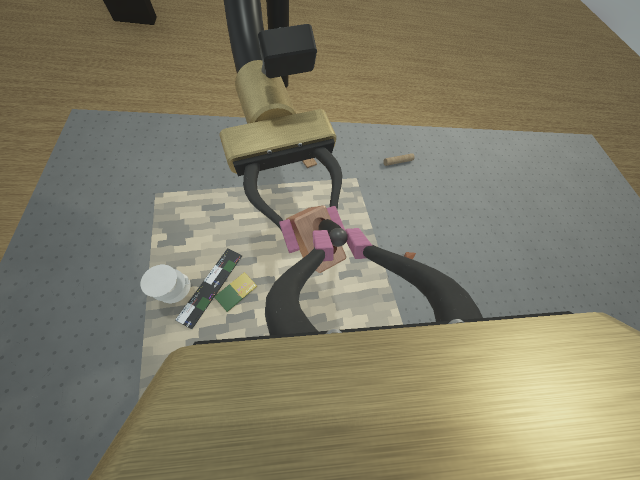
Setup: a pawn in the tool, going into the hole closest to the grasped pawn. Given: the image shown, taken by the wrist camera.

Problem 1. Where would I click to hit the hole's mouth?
(320, 225)

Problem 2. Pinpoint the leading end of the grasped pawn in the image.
(326, 227)

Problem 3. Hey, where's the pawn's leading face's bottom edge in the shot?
(325, 235)

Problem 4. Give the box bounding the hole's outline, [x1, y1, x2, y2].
[312, 217, 327, 233]

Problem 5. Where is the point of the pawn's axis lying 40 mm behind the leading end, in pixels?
(340, 239)

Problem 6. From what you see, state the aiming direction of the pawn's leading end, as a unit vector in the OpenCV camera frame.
[-0.18, -0.27, 0.95]

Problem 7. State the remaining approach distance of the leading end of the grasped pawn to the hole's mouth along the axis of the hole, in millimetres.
Unclear at this size: about 9 to 32 mm. A closer look would help.

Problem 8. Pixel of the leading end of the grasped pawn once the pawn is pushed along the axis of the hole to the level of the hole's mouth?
(317, 226)

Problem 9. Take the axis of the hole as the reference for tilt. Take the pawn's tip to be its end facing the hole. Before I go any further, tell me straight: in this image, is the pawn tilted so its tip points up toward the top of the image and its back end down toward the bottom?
Yes

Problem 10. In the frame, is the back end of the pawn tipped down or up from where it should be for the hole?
down

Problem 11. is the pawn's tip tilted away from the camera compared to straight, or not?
yes
